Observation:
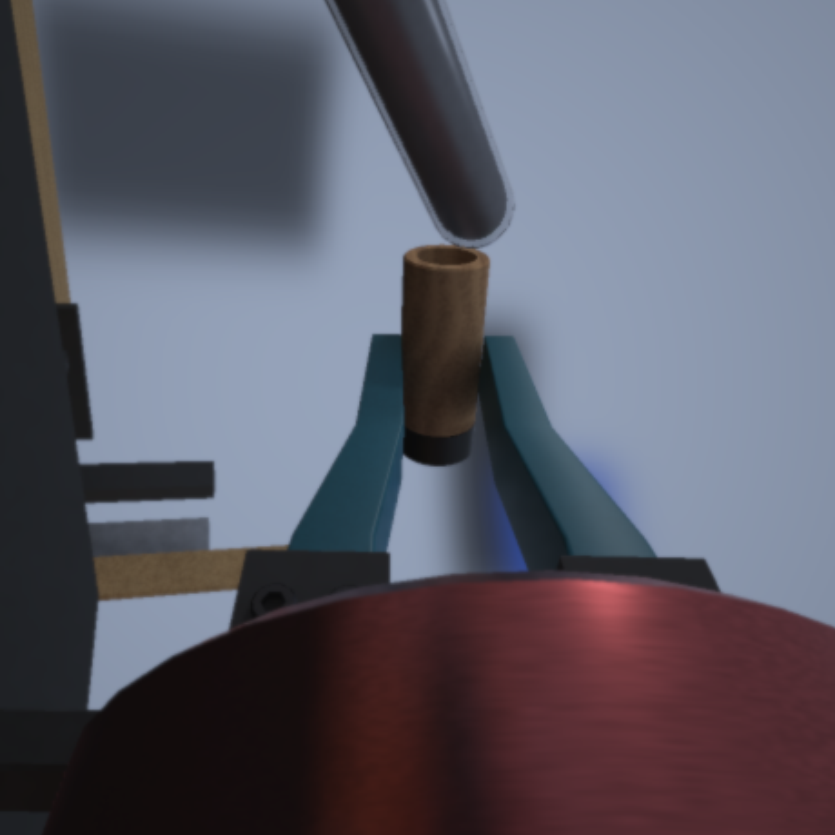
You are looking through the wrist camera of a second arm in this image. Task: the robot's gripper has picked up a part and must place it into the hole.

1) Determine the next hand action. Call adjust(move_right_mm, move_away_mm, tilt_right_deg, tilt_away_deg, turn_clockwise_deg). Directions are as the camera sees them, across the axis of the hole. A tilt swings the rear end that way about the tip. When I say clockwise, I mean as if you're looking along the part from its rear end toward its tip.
adjust(-5.0, 44.4, 22, 27, 0)

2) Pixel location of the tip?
x=484, y=236

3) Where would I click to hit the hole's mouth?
x=446, y=255

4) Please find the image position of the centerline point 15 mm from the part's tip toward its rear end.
x=435, y=118

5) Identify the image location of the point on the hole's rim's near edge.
x=445, y=265

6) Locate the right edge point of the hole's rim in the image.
x=477, y=257

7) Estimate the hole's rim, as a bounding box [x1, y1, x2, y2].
[416, 247, 477, 265]

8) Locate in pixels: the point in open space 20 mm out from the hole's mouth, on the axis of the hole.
x=453, y=139

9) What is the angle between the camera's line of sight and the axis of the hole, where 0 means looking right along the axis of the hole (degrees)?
74

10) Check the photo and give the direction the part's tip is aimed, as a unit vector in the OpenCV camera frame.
[0.42, 0.57, 0.71]

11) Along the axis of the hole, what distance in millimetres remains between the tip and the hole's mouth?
15.5 mm

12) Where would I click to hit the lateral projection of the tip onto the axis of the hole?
x=452, y=166

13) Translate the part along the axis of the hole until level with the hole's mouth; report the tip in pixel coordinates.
x=473, y=363

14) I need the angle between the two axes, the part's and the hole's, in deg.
34
